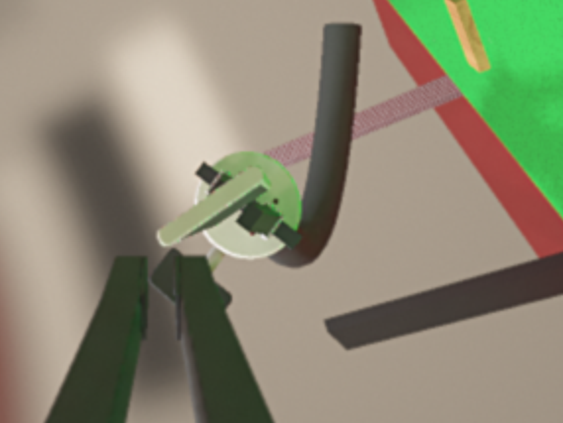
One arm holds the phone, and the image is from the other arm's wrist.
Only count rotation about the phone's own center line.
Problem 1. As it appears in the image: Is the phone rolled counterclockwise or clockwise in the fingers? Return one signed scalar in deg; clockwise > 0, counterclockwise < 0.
18.5
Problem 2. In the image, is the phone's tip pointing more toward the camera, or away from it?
toward
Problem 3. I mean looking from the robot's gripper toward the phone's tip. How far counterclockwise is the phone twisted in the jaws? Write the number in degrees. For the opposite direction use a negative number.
18.5
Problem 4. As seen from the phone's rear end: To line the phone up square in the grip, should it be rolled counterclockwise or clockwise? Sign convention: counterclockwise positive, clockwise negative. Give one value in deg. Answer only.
-18.5
